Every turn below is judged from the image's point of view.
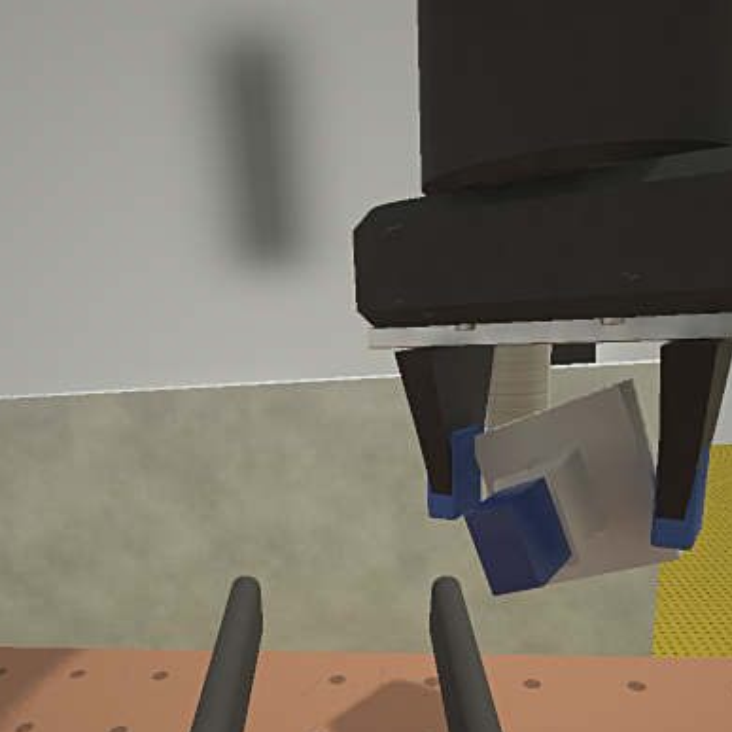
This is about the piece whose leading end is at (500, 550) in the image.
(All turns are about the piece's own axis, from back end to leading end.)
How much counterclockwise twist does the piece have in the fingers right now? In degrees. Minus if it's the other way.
22
